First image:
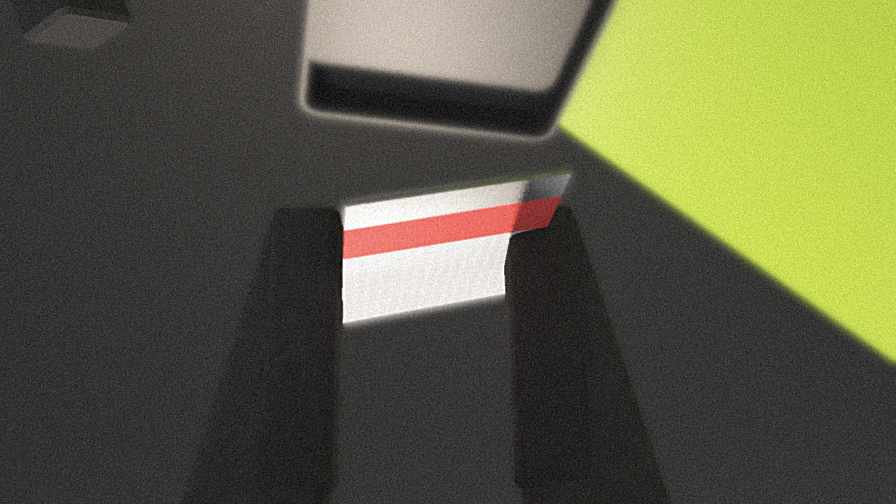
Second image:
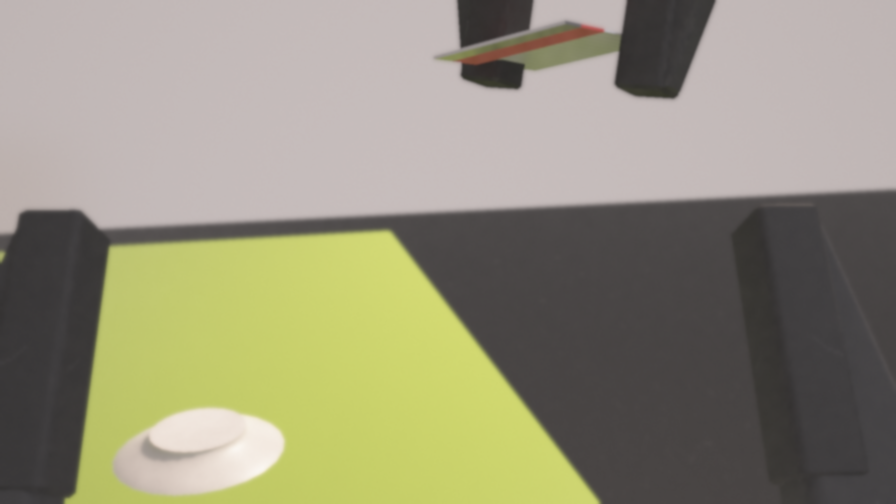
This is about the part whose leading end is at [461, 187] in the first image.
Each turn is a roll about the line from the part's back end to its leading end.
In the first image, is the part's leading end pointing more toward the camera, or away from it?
Toward
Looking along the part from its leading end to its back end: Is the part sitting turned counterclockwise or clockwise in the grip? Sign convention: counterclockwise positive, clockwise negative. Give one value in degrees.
+13.0
